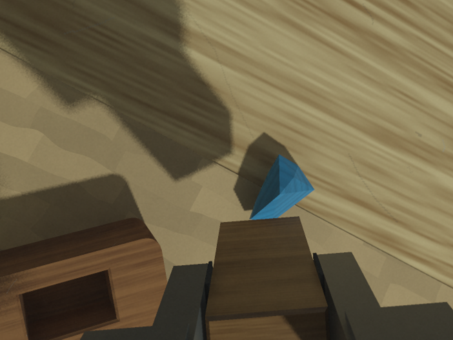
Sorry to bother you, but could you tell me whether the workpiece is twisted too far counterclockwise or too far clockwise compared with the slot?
Clockwise
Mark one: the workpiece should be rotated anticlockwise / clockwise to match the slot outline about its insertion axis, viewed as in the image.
anticlockwise
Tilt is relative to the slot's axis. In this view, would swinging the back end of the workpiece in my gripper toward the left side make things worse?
Yes
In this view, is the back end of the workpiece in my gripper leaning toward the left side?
Yes
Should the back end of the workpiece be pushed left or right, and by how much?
Right, 20°
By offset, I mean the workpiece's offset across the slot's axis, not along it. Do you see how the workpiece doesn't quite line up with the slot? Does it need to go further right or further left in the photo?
It needs to go further left.
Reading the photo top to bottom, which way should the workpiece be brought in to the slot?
Toward the bottom
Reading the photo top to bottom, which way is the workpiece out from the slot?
Toward the top
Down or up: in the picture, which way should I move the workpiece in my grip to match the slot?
down
